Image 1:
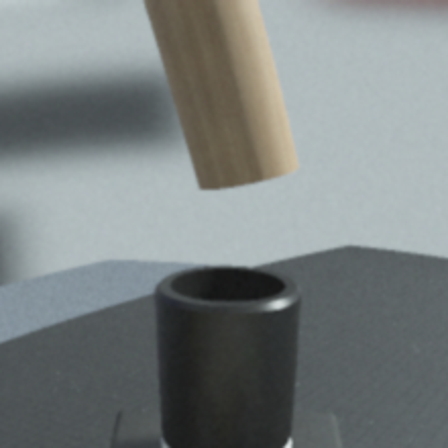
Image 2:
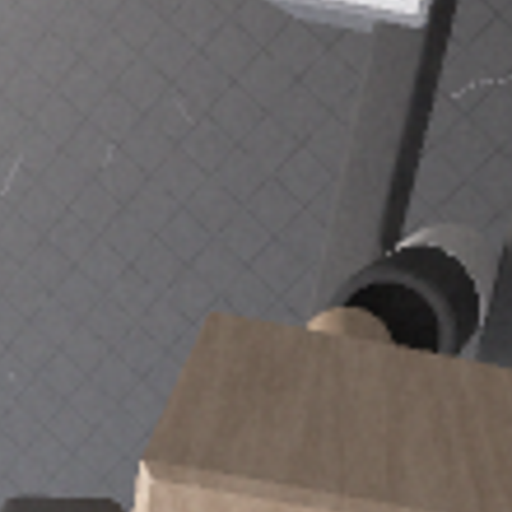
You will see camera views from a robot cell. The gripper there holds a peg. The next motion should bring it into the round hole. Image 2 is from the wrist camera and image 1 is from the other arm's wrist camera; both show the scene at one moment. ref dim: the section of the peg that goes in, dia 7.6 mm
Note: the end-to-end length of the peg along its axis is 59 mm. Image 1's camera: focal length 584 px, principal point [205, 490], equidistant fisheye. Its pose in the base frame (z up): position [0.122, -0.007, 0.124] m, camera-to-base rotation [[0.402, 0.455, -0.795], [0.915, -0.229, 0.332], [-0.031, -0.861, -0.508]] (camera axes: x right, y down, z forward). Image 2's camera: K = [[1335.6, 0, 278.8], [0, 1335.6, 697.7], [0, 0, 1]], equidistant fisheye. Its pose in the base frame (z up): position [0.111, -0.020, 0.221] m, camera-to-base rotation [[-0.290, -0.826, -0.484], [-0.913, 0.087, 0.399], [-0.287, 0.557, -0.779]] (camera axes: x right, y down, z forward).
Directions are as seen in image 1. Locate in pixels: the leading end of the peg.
[248, 176]
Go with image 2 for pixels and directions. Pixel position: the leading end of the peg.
[346, 353]
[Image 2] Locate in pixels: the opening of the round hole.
[388, 333]
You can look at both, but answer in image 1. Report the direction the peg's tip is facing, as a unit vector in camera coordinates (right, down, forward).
[0.25, 0.75, 0.61]
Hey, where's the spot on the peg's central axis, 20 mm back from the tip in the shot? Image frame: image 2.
[345, 426]
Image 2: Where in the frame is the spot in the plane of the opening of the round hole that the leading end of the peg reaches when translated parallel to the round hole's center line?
[371, 331]
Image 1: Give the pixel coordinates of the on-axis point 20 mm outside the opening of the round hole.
[228, 25]
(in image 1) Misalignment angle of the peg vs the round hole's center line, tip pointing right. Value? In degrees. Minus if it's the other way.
+14.1
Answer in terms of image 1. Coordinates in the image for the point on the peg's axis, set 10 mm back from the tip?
[214, 48]
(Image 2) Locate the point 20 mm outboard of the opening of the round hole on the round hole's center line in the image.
[326, 389]
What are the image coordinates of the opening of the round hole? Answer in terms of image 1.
[227, 283]
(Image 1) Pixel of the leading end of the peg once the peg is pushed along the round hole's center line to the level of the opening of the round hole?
[246, 282]
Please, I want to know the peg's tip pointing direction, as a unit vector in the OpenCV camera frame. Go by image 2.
[0.05, -0.48, 0.88]
